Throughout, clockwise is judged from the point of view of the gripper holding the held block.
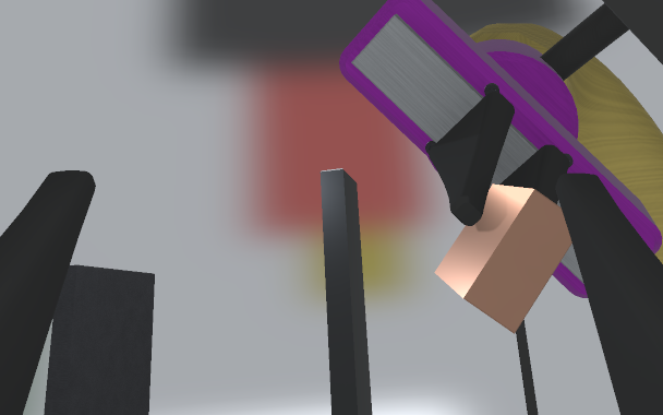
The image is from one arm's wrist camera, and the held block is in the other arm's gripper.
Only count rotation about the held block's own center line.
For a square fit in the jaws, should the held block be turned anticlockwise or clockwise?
anticlockwise
